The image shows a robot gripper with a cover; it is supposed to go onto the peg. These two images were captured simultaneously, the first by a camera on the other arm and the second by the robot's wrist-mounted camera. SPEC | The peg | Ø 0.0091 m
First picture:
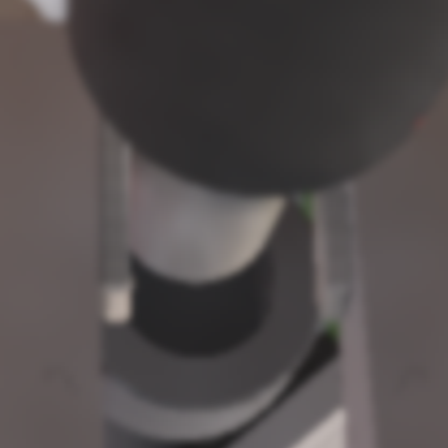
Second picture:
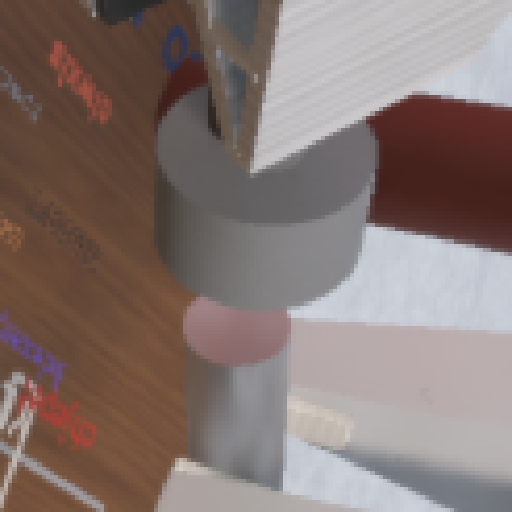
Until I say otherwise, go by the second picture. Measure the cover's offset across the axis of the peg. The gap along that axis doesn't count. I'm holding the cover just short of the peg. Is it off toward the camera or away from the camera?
It's off toward the camera.

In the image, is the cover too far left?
No

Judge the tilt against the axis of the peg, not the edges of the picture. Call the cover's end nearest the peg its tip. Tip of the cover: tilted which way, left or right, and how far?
3° to the left
